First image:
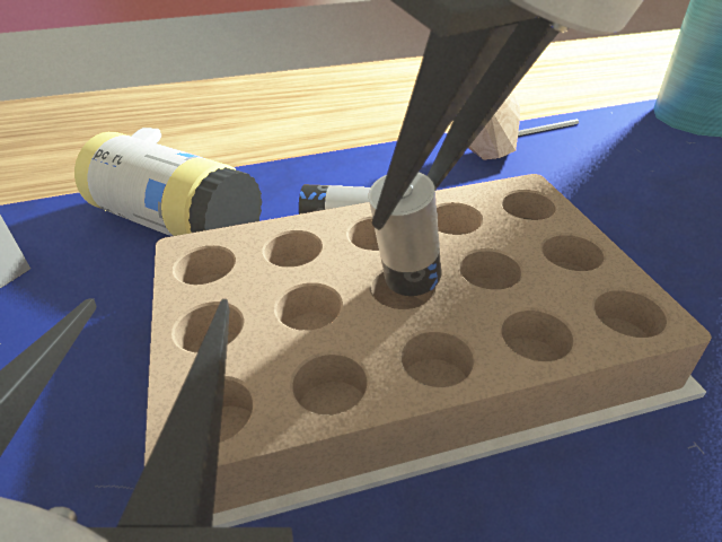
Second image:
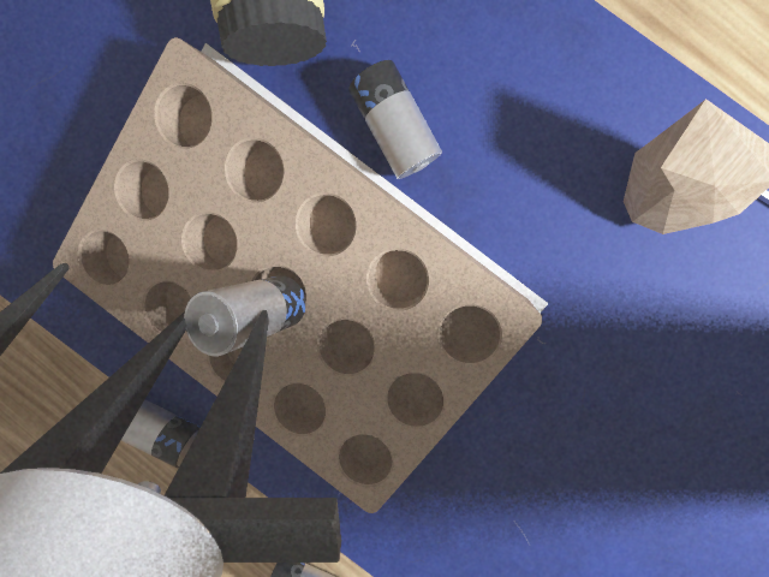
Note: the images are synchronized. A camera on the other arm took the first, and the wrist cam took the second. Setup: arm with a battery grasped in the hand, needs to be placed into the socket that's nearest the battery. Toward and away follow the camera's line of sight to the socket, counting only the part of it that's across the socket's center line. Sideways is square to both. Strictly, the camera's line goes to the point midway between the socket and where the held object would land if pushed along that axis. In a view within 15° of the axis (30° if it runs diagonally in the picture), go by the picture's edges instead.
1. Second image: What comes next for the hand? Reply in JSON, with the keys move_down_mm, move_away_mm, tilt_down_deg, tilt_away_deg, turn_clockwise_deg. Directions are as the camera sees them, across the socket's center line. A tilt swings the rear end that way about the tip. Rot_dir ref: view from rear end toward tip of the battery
{"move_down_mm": -4.2, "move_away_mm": 3.6, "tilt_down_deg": 6, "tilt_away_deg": -10, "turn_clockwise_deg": 0}
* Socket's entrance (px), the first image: (402, 286)
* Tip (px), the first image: (413, 274)
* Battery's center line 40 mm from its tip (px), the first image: (403, 210)
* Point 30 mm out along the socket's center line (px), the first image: (403, 233)
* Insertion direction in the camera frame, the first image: [0.03, 0.76, 0.64]
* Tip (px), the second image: (283, 301)
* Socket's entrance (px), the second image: (277, 295)
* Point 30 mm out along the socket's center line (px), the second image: (249, 307)
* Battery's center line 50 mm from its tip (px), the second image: (209, 324)
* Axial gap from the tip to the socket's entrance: 4.7 mm
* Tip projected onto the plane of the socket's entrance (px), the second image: (287, 299)
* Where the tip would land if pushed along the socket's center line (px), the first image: (412, 282)
